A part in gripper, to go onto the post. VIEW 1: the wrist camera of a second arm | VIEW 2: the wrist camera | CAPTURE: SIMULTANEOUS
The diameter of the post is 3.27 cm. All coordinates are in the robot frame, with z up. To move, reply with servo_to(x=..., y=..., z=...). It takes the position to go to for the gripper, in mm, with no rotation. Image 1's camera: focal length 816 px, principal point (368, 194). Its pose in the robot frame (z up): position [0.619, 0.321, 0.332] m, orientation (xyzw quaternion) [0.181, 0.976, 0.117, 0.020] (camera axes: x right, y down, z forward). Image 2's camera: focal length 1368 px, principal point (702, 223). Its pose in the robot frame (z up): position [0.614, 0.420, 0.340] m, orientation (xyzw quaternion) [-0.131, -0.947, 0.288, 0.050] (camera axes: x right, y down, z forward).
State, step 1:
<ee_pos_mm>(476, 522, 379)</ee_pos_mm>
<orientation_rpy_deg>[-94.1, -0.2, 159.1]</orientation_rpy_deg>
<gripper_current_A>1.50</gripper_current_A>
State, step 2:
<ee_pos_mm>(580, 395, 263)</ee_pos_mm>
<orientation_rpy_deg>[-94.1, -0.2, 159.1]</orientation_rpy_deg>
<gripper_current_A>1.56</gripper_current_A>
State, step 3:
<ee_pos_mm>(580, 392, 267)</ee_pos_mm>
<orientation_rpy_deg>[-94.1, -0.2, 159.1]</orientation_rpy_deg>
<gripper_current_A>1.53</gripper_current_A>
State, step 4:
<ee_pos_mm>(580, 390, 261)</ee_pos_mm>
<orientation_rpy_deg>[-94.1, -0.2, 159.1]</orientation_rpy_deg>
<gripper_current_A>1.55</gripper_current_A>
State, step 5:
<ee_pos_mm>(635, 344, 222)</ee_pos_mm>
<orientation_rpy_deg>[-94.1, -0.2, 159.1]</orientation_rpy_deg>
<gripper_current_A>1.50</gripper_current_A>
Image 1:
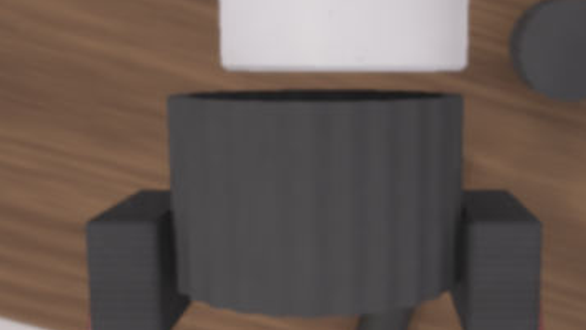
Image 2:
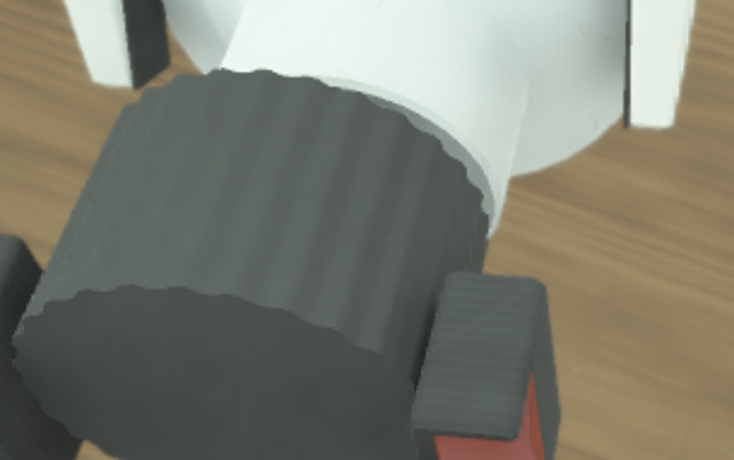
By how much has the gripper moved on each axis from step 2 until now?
(55, -51, -41)
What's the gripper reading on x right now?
635
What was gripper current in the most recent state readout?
1.50 A
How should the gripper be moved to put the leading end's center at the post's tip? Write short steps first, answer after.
Now at (635, 344, 222)
Move by (-5, -2, -1)
x: 635 - 5 = 630
y: 344 - 2 = 342
z: 222 - 1 = 221
Answer: servo_to(x=630, y=342, z=221)
